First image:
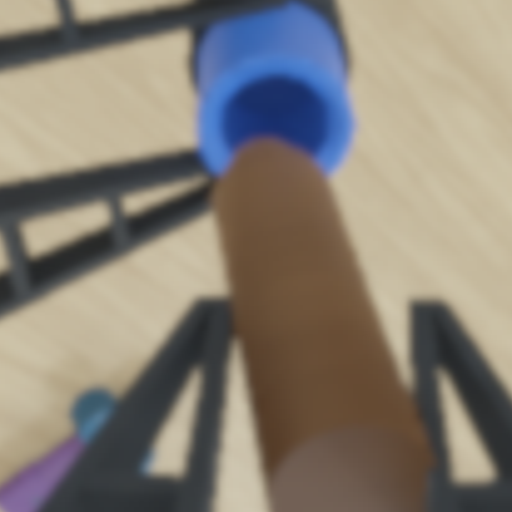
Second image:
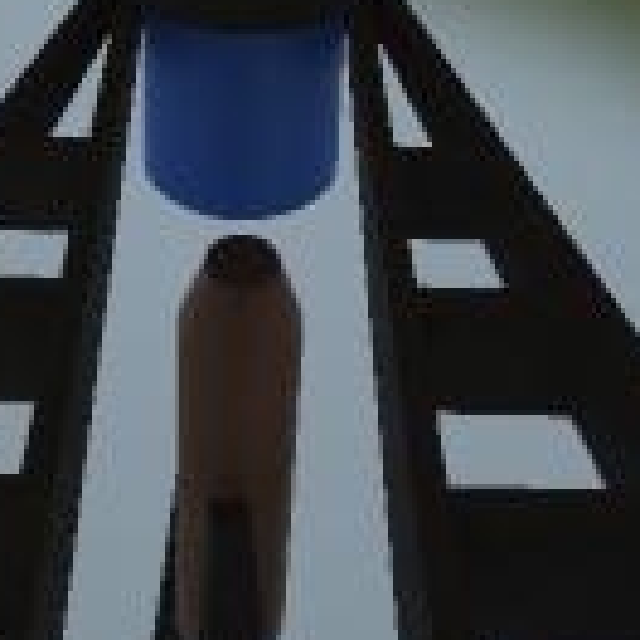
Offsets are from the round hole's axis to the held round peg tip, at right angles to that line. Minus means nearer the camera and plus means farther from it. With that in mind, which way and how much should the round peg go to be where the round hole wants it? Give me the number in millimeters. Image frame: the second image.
+2 mm
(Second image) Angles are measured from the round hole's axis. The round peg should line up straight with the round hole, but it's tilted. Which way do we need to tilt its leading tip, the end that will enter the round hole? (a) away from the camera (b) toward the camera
a
